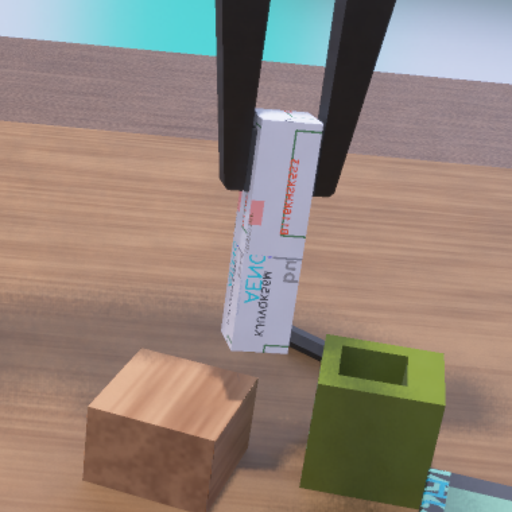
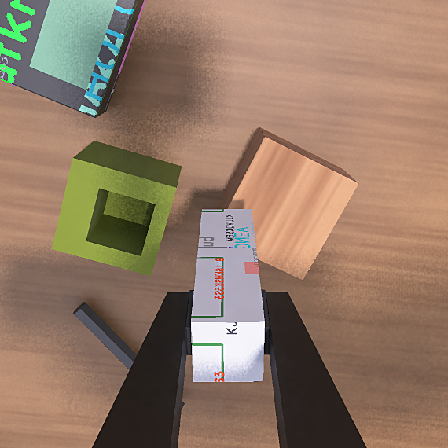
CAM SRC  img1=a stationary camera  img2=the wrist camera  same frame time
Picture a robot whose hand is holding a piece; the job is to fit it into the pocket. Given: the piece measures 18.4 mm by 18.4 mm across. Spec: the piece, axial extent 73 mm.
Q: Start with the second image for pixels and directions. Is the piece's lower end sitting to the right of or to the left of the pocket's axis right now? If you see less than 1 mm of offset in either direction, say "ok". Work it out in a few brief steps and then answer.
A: Tip at (226,231), pocket at (120,222)
Gap along the axis ≈ 5.8 mm
Pushed straight in, it lands at (226,226)
Its miss has a component of 104.6 px to the right
Scale that way ≈ 2.59 px/mm
Offset = 104.6 / 2.59 = 40.4 mm
Final answer: right
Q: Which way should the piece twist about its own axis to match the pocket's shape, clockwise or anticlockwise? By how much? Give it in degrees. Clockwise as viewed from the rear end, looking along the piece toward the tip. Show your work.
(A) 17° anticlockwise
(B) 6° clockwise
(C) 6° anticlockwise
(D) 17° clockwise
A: Across its tip, its midline runs from (202,231) to (251,231)
Matched to the pocket, that would run from (203,224) to (250,237)
So it's rolled about 17° anticlockwise
Final answer: D
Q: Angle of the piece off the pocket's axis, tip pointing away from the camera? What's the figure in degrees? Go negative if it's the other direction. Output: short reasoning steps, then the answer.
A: Tip at (226,231)
50 mm back along its center line: (227,303)
If it were straight, that would be at (231,286)
The difference has a component of 18.1 px further from the camera
At about 3.16 px/mm, that's 18.1 / 3.16 = 5.7 mm
Its rear end leans asin(5.7 / 50) = 7° that way, so its tip points nearer to the camera
Final answer: -7
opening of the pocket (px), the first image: (373,365)
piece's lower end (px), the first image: (253,342)
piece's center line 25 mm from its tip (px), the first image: (264,269)
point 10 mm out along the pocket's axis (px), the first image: (379,338)
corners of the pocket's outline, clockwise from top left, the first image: (342,345), (408,356), (407,386), (338,374)
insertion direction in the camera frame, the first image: [-0.08, 0.87, 0.49]
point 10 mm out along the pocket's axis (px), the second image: (116,231)
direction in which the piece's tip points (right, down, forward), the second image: [0.01, -0.39, 0.92]
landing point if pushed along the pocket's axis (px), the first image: (251,358)
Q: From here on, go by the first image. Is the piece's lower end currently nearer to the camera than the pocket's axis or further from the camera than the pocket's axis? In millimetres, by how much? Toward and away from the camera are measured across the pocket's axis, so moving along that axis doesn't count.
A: 10.1 mm nearer
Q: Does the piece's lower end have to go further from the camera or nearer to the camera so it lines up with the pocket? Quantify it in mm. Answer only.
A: 10.1 mm further
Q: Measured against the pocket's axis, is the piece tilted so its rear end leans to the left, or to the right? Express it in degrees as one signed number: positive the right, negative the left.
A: -1
